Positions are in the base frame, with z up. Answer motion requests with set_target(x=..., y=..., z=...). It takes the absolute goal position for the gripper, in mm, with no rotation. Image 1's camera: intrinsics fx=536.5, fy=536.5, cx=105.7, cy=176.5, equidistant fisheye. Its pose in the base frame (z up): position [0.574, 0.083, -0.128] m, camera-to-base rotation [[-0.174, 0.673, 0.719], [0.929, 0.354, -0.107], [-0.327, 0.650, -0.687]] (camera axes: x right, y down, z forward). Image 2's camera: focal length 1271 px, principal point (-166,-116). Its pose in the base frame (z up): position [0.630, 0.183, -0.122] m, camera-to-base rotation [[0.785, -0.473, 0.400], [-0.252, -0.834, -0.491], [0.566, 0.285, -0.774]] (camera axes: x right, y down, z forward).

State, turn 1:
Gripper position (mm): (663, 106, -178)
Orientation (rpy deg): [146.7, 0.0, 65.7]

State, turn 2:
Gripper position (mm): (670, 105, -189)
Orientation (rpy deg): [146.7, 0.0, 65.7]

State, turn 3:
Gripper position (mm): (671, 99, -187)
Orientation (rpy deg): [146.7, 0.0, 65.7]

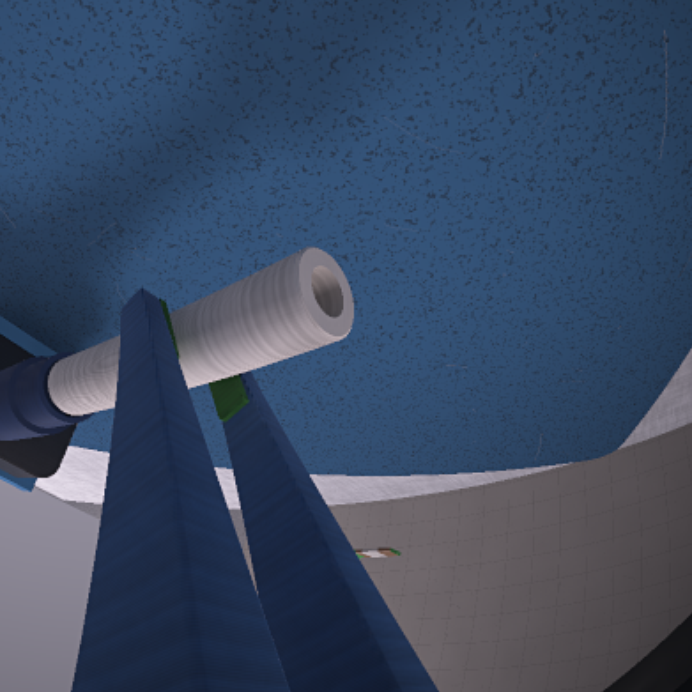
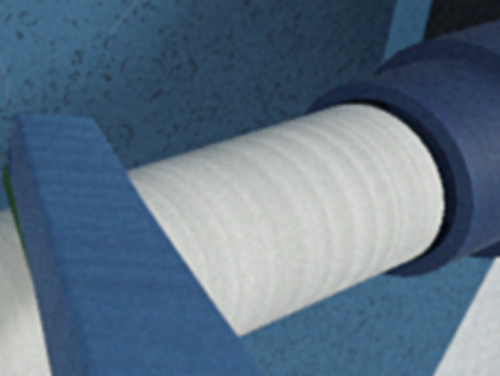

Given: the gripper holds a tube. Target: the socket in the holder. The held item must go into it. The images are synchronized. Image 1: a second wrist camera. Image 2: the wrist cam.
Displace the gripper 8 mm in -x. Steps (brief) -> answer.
Now at (671, 99, -187)
Move by (-8, 0, 0)
x: 671 - 8 = 663
y: 99 + 0 = 99
z: -187 + 0 = -187
So: set_target(x=663, y=99, z=-187)
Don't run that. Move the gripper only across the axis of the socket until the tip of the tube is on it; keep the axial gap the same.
set_target(x=671, y=99, z=-187)
